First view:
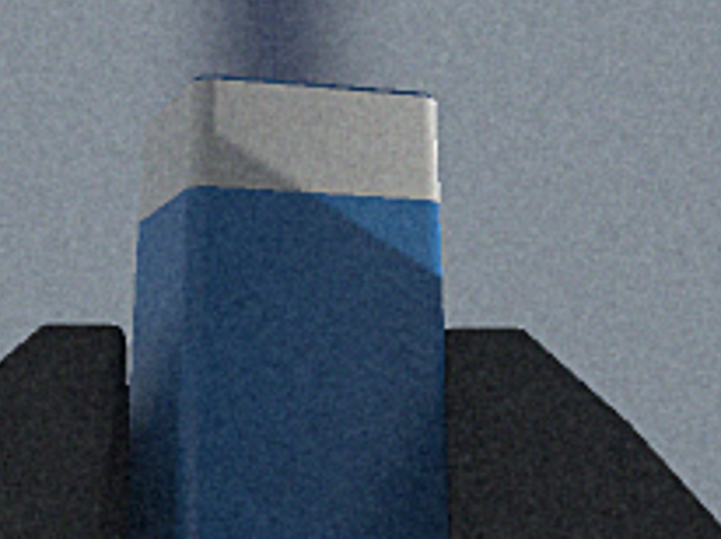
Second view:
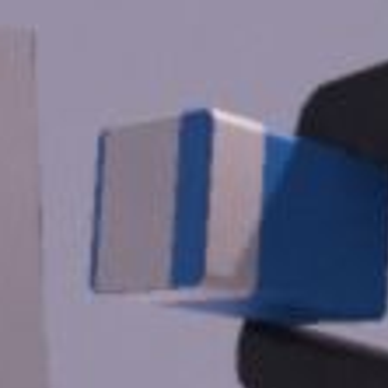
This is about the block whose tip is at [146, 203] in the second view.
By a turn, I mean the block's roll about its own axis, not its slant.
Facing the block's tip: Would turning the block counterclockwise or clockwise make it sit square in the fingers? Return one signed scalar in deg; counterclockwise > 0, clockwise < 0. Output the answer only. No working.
-17

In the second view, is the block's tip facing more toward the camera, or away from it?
Toward

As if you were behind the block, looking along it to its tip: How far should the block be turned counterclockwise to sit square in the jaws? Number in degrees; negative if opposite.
17

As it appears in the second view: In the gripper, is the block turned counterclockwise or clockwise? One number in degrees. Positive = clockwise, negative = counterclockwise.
-17

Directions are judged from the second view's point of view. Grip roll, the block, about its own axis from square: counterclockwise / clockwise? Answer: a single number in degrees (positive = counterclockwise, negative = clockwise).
17
